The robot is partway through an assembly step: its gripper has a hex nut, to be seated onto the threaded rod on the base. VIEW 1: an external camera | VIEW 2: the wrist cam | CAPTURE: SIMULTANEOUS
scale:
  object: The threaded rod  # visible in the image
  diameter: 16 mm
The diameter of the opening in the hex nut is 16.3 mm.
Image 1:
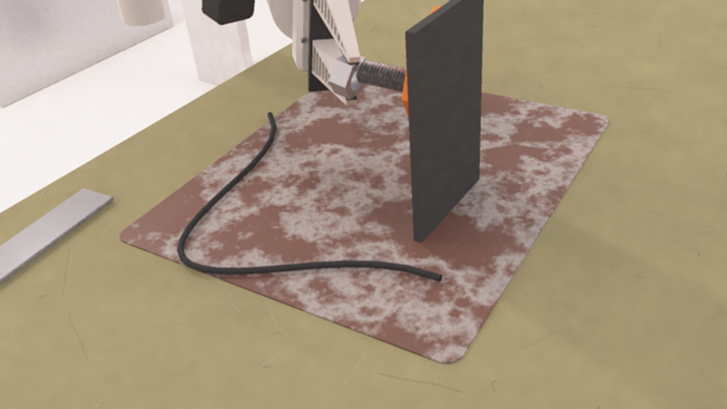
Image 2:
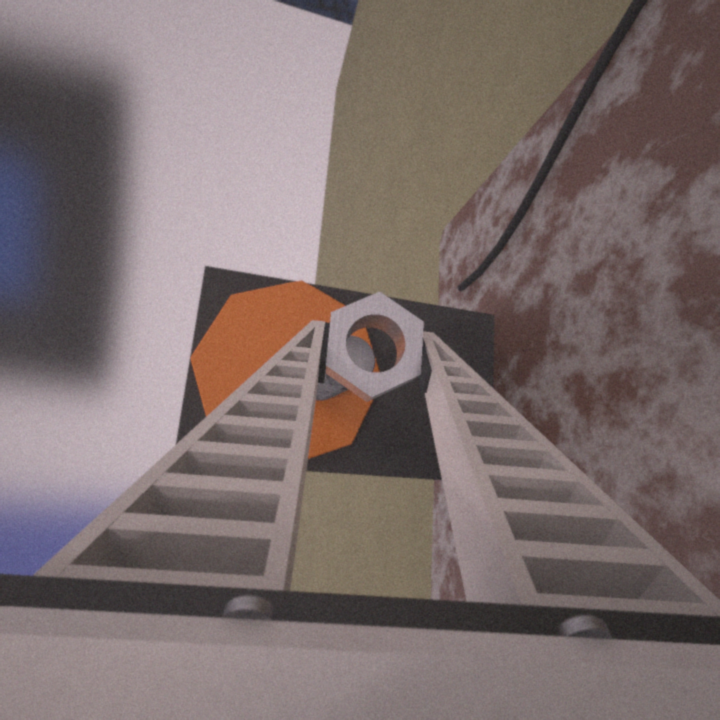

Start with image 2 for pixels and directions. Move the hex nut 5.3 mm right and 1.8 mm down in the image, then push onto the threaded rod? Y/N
No. That move goes the wrong way. Tilt the hex nut's tail end 10 degrees right, pivoting on its leading end. Move the hex nut 5.3 mm left and 1.8 mm down in the image. Then guide it straight on.
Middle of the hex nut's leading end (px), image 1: [357, 78]
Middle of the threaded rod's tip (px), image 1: [361, 71]
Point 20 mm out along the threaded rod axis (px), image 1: [337, 65]
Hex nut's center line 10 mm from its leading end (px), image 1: [345, 73]
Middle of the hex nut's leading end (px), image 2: [370, 353]
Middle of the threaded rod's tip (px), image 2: [351, 359]
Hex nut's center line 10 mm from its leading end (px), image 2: [374, 346]
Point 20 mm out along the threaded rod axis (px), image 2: [369, 346]
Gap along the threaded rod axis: 2.3 mm
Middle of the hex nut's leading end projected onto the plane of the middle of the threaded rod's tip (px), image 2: [368, 354]
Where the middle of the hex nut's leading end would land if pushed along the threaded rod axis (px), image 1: [360, 79]
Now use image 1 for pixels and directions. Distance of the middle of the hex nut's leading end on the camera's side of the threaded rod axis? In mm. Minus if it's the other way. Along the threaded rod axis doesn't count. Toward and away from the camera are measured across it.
-0.6
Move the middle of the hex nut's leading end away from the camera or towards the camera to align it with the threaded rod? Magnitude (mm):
0.6 mm towards
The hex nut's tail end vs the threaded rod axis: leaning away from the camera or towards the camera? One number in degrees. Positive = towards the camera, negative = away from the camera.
5
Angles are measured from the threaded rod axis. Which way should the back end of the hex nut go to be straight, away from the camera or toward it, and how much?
Away from the camera, 5 degrees.
